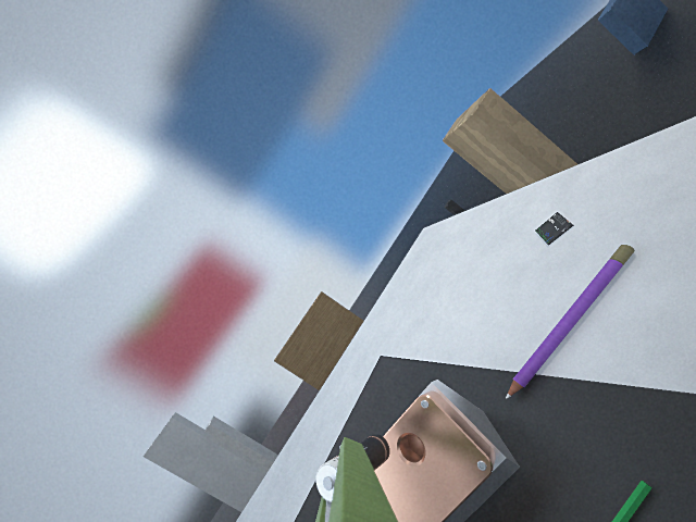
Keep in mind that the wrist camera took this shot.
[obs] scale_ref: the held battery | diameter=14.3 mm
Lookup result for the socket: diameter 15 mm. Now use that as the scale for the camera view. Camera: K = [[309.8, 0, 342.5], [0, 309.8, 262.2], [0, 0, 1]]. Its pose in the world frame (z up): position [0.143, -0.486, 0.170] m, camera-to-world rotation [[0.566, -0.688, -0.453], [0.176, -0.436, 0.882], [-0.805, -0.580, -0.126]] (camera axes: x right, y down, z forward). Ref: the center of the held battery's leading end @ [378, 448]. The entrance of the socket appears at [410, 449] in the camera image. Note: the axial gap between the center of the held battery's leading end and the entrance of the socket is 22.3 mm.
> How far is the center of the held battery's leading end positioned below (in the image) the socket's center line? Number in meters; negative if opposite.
-0.0046
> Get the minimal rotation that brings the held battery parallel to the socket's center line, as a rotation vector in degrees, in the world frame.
[0, 0, 0]
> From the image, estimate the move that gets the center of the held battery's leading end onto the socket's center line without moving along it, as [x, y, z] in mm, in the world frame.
[6.2, -5.5, -8.6]
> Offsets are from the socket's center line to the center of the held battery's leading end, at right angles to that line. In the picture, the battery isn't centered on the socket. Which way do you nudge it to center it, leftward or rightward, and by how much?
Rightward, 11.0 mm
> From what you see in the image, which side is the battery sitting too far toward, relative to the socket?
The left
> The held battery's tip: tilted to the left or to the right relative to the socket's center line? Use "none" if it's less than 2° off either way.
none
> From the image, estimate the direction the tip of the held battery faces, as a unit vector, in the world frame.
[-0.23, 0.74, -0.64]
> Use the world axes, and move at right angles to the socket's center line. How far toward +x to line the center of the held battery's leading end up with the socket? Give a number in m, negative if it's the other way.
0.0062
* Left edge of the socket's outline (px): [399, 447]
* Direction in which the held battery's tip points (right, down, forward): [0.51, 0.21, 0.83]
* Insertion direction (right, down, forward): [0.51, 0.21, 0.83]
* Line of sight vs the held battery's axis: 29.7°
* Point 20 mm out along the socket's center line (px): [398, 460]
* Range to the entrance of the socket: 21.9 cm
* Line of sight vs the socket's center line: 25.6°
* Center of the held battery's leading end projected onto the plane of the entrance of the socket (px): [393, 437]
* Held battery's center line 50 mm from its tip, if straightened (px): [329, 482]
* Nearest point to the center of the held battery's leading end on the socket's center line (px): [397, 461]
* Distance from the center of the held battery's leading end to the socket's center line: 0.0119 m
